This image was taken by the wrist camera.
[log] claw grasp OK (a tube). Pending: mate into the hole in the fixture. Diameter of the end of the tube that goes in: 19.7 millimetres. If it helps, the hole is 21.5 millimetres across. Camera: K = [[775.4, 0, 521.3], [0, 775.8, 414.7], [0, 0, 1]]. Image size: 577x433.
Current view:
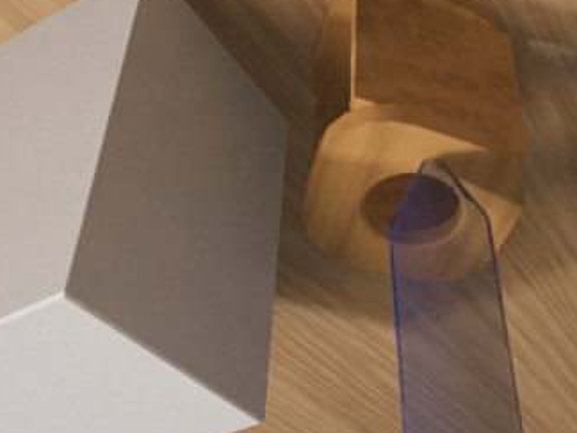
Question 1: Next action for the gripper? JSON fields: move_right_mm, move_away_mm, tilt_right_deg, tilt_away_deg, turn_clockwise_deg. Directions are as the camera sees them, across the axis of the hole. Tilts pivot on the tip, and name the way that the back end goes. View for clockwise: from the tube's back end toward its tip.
{"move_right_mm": -4.4, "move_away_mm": 14.9, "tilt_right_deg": -2, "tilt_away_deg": -1, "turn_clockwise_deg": 0}
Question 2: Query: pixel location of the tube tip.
[432, 166]
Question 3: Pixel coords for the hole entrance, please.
[413, 213]
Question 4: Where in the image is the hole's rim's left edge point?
[364, 214]
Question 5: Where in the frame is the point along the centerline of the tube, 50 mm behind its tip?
[456, 374]
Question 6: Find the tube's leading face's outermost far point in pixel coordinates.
[432, 175]
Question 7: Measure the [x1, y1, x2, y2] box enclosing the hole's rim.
[364, 175, 462, 247]
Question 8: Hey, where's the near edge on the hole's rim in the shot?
[411, 175]
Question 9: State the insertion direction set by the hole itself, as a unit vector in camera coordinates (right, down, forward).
[-0.10, -0.86, 0.50]
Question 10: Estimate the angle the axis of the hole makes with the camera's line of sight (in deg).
45°
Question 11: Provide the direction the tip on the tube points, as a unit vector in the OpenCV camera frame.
[-0.14, -0.87, 0.48]
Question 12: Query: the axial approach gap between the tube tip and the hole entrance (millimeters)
2.1 mm
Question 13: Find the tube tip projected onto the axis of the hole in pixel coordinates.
[413, 220]
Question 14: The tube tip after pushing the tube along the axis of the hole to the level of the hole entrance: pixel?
[432, 159]
